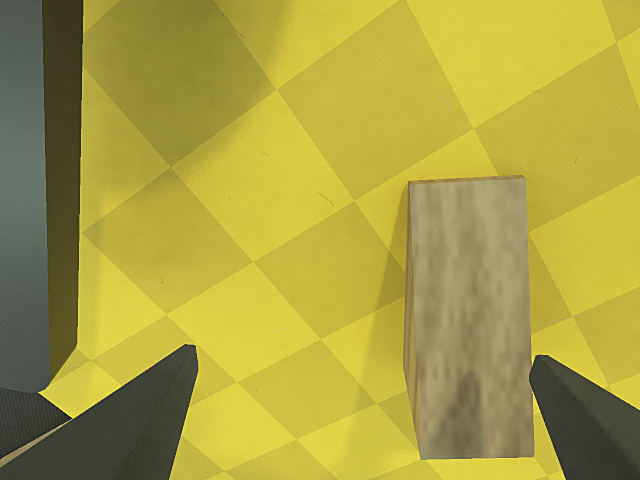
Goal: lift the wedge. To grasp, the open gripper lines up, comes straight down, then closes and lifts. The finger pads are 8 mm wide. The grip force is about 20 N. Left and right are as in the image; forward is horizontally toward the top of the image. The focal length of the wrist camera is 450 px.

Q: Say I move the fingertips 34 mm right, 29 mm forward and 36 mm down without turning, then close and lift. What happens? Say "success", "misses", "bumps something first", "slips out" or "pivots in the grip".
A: misses

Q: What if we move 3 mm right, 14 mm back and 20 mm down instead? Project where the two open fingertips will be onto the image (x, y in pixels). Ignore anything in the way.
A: [231, 345] and [504, 353]
